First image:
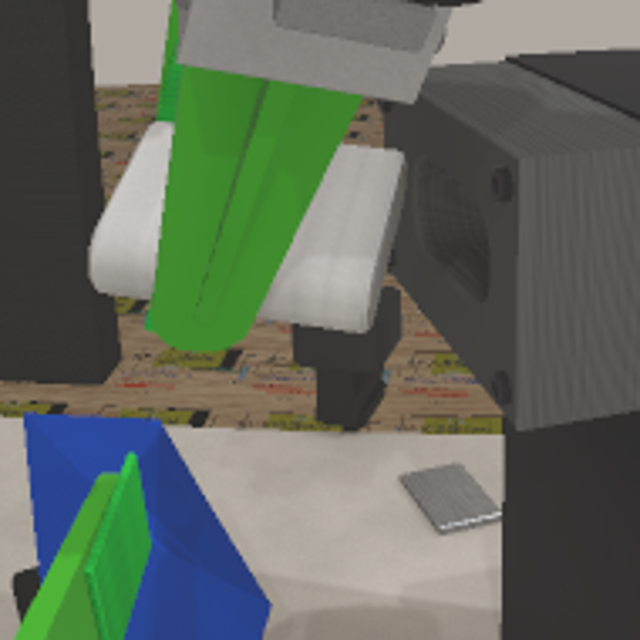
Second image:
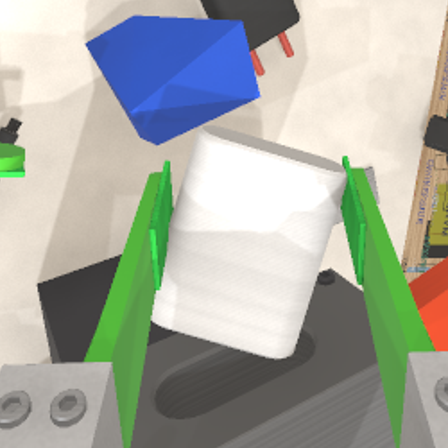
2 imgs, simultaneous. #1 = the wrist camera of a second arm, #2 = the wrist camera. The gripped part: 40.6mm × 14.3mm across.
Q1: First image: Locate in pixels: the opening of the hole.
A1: (447, 227)
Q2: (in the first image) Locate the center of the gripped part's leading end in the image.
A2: (388, 239)
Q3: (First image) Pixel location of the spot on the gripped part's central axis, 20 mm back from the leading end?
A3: (279, 224)
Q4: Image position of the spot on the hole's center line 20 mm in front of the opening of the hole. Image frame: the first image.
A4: (341, 239)
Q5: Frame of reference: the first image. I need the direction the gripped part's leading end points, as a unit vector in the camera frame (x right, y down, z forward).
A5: [0.99, 0.13, -0.08]
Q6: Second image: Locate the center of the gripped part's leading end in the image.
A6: (218, 329)
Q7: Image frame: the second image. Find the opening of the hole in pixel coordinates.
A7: (237, 365)
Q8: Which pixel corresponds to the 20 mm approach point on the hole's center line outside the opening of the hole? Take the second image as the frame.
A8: (226, 295)
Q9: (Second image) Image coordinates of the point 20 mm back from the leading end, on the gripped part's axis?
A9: (240, 257)
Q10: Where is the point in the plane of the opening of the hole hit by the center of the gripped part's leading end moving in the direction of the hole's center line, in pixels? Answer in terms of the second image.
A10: (225, 371)
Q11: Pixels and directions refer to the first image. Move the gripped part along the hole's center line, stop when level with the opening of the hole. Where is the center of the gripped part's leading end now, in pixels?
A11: (453, 231)
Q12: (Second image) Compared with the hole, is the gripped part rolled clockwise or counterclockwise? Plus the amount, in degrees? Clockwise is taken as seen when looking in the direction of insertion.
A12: Clockwise, 27.4 deg
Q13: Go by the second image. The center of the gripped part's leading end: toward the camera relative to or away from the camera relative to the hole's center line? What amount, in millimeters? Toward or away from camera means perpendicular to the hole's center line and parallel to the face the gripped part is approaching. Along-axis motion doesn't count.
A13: Toward, 1.5 mm
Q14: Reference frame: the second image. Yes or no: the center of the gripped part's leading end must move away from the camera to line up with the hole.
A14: Yes
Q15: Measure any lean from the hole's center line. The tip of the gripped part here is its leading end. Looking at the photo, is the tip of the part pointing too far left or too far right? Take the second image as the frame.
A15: It's pointing too far left.
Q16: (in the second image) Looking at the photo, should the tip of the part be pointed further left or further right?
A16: It should be pointed further right.
